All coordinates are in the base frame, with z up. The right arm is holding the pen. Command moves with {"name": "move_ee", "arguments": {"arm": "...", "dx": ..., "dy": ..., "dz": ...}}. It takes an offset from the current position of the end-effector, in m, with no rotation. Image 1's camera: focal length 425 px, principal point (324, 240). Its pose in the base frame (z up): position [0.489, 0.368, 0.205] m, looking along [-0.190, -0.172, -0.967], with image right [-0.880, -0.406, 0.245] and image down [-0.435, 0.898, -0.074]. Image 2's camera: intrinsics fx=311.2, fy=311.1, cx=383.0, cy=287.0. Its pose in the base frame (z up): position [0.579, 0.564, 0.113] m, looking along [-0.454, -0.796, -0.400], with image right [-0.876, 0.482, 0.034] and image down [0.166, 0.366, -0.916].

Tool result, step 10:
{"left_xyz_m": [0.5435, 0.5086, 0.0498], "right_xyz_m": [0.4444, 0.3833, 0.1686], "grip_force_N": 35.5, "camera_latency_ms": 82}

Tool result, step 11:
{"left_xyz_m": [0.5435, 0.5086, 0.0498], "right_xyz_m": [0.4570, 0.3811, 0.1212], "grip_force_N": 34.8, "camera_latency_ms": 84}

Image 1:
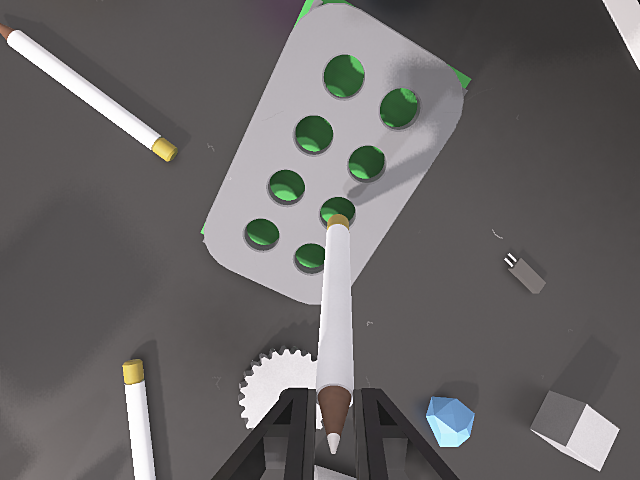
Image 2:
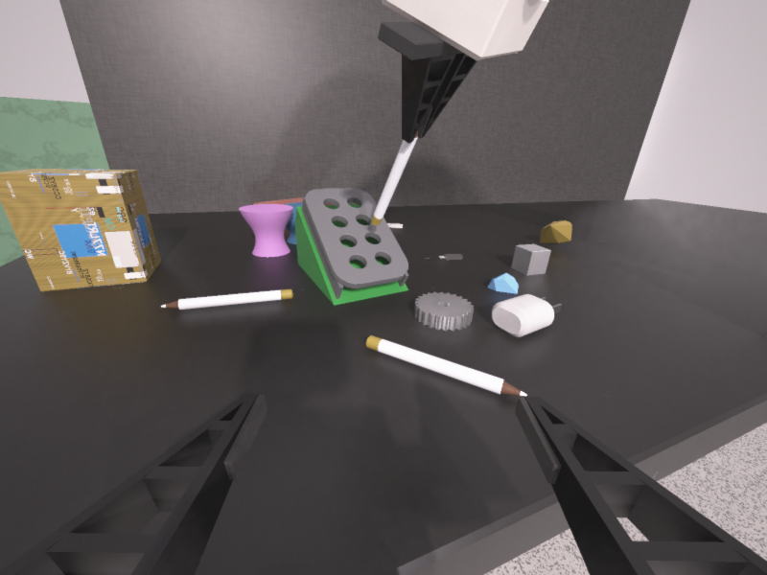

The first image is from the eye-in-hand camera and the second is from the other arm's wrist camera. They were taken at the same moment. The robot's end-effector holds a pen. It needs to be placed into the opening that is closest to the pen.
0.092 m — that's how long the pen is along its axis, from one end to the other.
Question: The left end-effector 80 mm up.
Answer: {"name": "move_ee", "arguments": {"arm": "left", "dx": 0.0000, "dy": 0.0000, "dz": 0.0800}}
